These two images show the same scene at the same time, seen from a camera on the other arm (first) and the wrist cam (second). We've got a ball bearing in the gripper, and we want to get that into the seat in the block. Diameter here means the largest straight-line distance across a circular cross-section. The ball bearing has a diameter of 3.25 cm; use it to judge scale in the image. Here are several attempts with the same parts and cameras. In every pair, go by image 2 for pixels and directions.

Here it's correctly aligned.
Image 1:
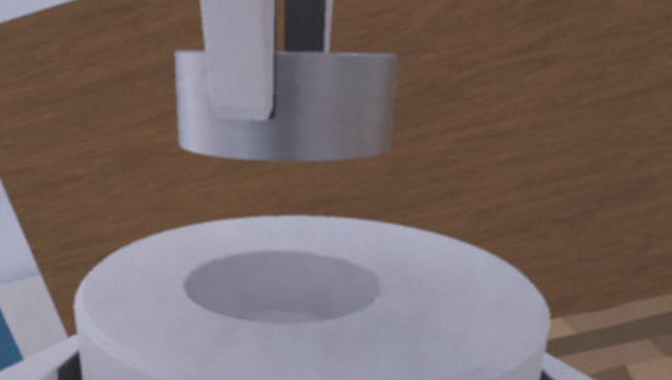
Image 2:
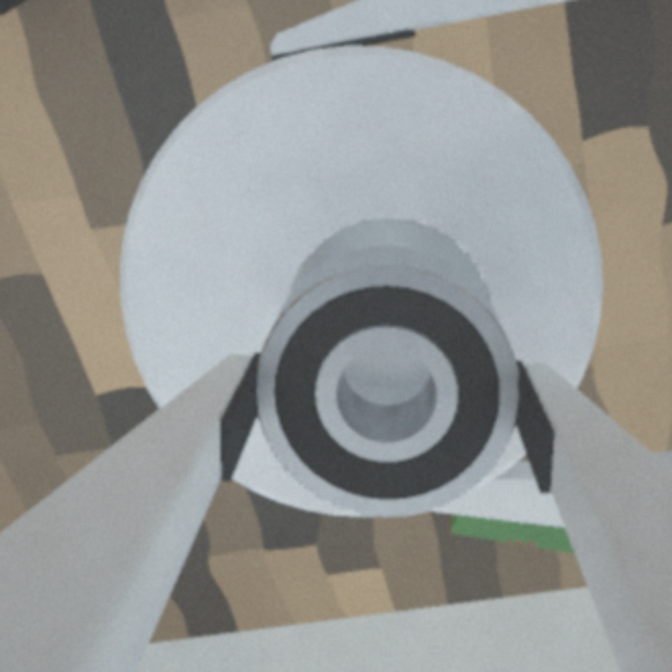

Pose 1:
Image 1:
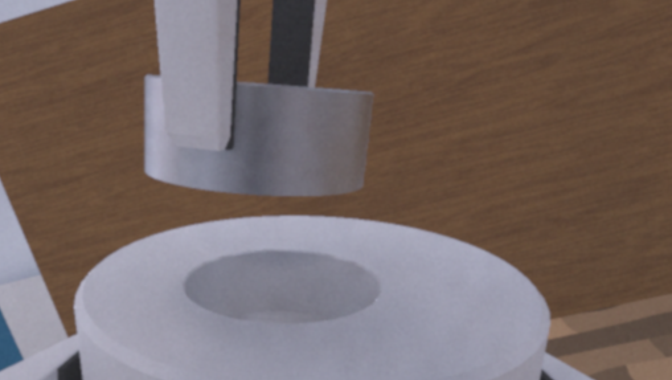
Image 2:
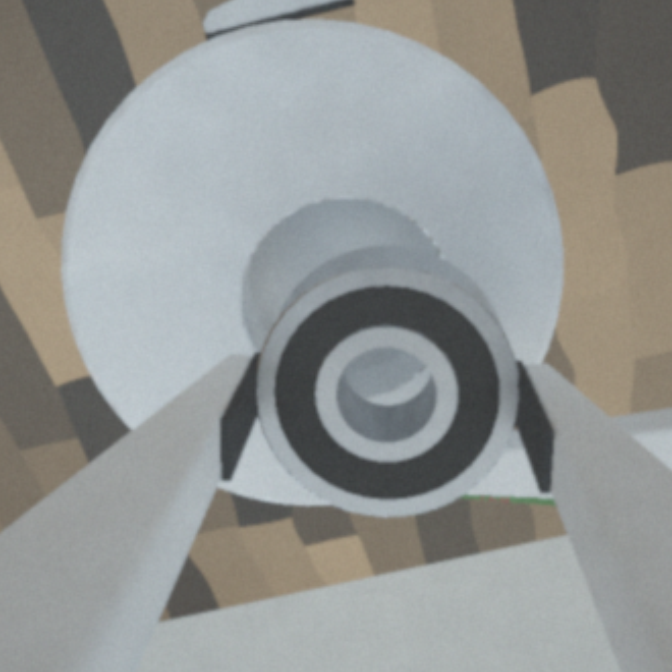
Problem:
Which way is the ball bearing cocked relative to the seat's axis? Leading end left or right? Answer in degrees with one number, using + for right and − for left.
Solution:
+3.3
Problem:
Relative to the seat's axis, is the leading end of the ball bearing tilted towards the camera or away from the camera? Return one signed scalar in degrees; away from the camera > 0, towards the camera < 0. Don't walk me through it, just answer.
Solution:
+2.8
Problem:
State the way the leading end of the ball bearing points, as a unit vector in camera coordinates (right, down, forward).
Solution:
[0.06, -0.21, 0.98]

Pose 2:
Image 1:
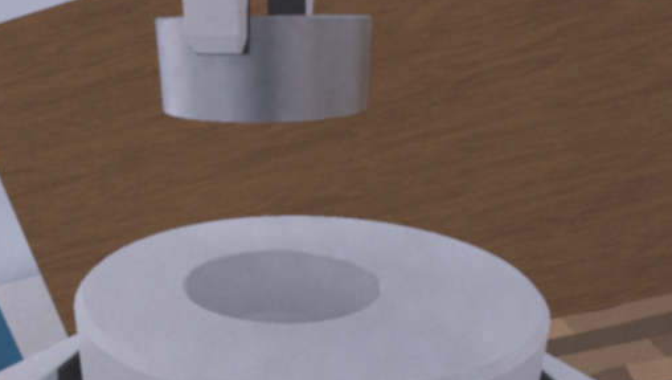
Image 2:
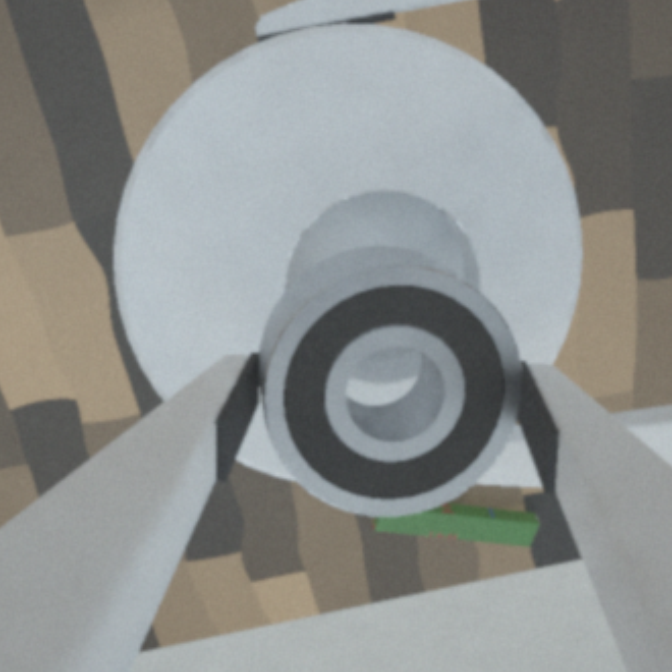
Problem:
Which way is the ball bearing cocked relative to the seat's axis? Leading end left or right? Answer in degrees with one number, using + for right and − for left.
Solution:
-3.1
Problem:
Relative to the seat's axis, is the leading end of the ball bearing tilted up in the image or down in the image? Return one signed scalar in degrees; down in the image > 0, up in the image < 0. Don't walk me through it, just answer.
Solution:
-0.7
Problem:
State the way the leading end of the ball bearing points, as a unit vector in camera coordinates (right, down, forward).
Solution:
[-0.13, -0.20, 0.97]

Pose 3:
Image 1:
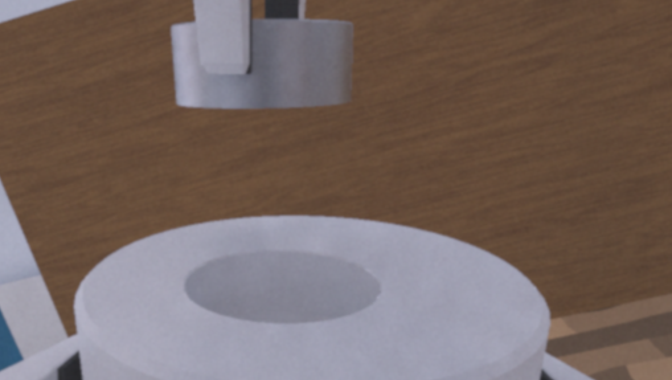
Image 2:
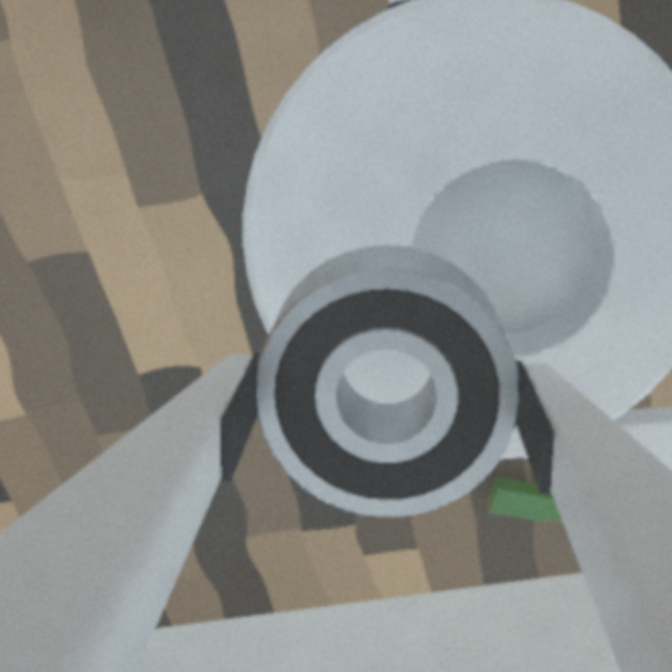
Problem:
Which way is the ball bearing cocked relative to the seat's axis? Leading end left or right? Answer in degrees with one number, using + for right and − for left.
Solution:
0.0
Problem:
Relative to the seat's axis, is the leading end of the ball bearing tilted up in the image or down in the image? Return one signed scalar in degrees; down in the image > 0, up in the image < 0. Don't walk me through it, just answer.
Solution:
-1.7
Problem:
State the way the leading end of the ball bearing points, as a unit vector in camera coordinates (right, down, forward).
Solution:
[0.06, -0.24, 0.97]
